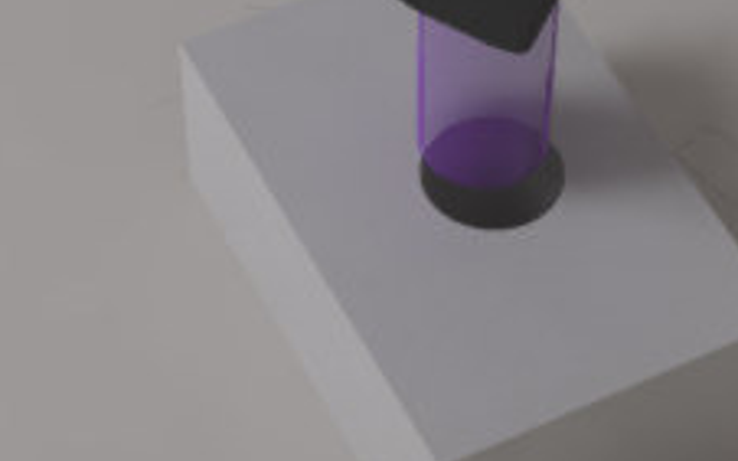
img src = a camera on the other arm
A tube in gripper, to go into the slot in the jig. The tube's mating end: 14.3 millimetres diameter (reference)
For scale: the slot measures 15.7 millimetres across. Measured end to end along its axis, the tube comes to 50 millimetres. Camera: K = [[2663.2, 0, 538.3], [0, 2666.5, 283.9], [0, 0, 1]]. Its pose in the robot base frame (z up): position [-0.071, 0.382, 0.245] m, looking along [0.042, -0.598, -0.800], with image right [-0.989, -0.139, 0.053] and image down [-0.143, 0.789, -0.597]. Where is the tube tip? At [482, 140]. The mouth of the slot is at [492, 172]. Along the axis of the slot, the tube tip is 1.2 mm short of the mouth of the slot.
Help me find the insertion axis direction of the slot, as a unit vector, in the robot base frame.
[0.00, 0.00, -1.00]
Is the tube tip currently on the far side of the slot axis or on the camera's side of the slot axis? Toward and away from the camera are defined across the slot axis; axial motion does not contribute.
far side
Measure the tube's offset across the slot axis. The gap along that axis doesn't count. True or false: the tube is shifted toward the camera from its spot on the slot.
False
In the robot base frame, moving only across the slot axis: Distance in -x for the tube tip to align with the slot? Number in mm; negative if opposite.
+1.6
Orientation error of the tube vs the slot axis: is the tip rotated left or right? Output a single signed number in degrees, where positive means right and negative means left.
0
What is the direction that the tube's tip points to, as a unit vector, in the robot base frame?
[0.00, -0.03, -1.00]
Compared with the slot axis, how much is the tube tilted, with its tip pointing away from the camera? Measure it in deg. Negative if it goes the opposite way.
+2
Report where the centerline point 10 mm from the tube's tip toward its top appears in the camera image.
[485, 81]
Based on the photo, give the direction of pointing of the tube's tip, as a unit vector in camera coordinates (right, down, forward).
[-0.04, 0.57, 0.82]
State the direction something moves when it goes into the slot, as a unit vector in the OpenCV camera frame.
[-0.05, 0.60, 0.80]
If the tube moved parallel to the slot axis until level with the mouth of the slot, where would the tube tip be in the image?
[482, 147]
